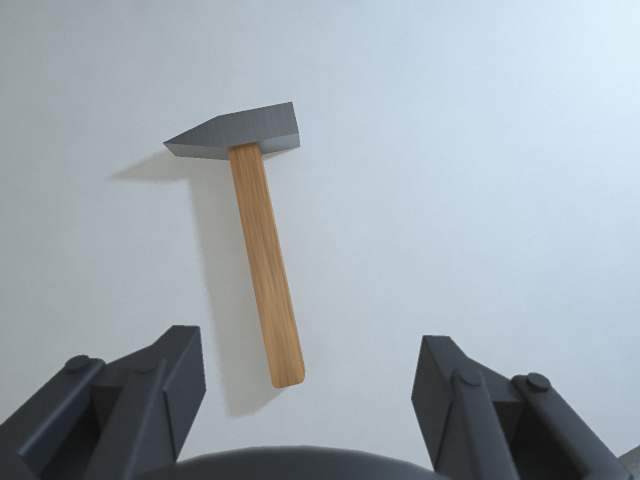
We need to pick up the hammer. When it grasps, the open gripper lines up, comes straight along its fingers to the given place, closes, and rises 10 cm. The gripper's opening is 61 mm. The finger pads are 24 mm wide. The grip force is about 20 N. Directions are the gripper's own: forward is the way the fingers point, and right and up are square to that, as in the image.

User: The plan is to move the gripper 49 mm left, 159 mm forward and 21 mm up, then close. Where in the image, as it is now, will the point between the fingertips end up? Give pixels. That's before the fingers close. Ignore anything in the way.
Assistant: (247, 175)

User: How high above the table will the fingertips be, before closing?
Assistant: 9 mm

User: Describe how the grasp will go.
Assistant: It's held firmly, and lifts cleanly.

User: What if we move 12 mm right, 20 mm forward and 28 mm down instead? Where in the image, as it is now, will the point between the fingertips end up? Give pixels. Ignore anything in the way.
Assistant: (342, 387)

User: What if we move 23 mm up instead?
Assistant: (313, 294)

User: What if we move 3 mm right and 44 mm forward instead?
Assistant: (321, 288)

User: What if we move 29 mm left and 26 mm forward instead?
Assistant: (232, 310)
